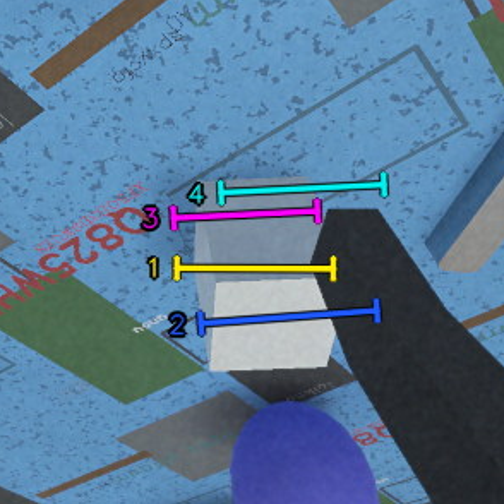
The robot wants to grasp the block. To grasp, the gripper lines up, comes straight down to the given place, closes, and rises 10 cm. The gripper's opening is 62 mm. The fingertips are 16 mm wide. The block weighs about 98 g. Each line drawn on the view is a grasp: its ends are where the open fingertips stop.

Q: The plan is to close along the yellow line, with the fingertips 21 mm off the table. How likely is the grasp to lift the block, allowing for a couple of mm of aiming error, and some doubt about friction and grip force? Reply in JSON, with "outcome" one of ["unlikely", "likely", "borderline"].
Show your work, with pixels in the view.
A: Open fingertips: (176, 268) and (333, 268)
Way in: clear.
The fingers overlap it by 25 mm from their tips.
Width at the pads: 44 mm
Once gripped, the pads press on it head-on.
Weight: about 98 g
Center of mass: (259, 271), 1 mm horizontally from the middle of where it's gripped
The pads can hold that.
Answer: {"outcome": "likely"}
